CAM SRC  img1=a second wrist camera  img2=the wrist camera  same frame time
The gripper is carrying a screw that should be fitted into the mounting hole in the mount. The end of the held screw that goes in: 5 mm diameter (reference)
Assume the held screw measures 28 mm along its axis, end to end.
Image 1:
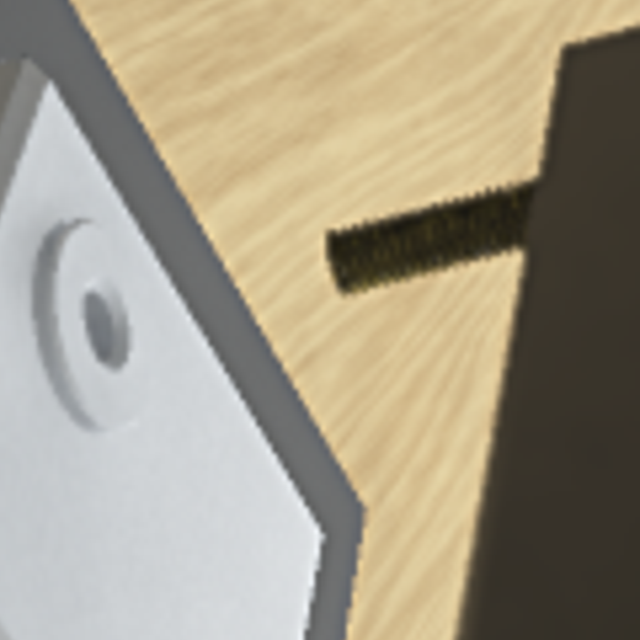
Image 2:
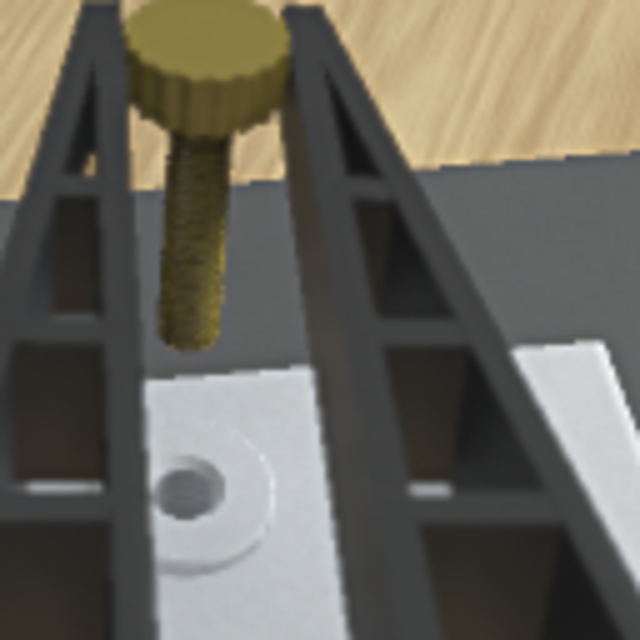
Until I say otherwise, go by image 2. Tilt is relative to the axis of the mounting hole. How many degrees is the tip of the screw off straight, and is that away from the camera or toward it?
7°, toward the camera
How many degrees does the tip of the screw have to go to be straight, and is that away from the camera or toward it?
7°, away from the camera
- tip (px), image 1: [335, 264]
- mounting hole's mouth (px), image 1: [107, 323]
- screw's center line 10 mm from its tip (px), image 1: [473, 228]
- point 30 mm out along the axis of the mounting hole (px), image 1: [506, 237]
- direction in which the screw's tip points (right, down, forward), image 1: [-0.96, 0.26, 0.12]
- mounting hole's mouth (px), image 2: [183, 487]
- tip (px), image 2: [187, 333]
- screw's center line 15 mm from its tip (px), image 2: [197, 177]
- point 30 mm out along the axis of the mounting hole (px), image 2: [192, 226]
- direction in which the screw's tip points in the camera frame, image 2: [-0.04, 0.86, 0.52]
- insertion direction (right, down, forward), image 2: [-0.01, 0.78, 0.62]
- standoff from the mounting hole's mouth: 17.3 mm
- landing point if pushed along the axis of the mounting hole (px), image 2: [182, 476]
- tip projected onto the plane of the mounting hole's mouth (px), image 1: [111, 313]
